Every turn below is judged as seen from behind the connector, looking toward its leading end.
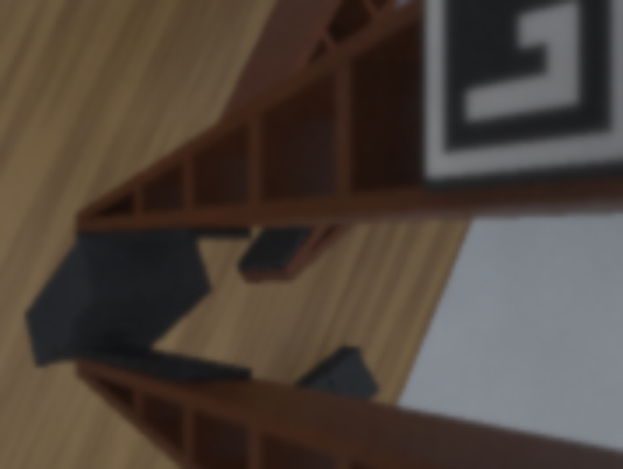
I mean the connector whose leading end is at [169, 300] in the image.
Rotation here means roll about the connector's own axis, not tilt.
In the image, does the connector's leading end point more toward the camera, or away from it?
Away
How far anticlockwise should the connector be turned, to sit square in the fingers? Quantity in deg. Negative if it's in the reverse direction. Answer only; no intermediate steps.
-28
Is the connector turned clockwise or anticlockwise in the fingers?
Anticlockwise
